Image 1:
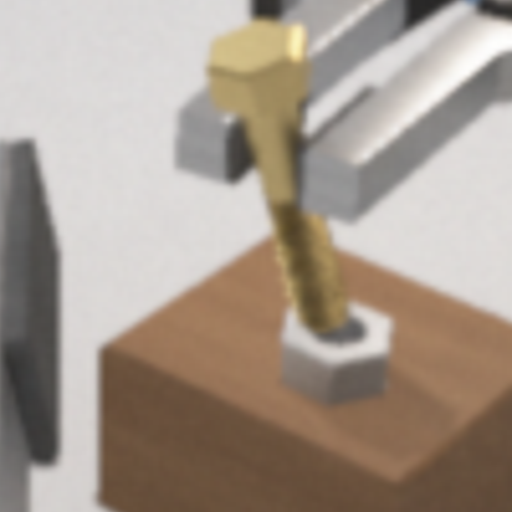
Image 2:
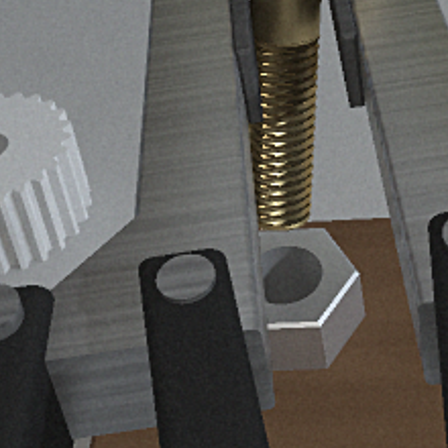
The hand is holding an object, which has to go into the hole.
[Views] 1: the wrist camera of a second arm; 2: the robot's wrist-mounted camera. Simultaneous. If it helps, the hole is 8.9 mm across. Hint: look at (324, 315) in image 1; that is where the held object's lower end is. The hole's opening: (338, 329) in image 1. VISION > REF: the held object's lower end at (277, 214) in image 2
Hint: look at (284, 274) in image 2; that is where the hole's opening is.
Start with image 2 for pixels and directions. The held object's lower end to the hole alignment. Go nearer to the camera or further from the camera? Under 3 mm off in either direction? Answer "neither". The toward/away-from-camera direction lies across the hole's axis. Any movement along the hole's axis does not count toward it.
Nearer
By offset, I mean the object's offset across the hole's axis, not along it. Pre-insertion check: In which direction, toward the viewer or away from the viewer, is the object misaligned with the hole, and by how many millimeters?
Away from the viewer, 4.7 mm
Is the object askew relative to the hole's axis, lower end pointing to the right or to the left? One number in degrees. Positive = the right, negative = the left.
-11.0
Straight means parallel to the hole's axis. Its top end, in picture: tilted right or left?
right
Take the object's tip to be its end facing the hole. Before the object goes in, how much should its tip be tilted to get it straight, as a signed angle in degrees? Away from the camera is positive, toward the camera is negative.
+12.1°
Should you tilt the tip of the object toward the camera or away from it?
away
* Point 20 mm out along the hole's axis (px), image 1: (347, 210)
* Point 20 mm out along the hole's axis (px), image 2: (260, 146)
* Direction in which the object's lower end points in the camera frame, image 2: [-0.03, 0.94, 0.35]
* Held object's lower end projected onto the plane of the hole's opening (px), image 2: (282, 244)
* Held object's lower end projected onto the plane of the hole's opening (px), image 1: (321, 344)
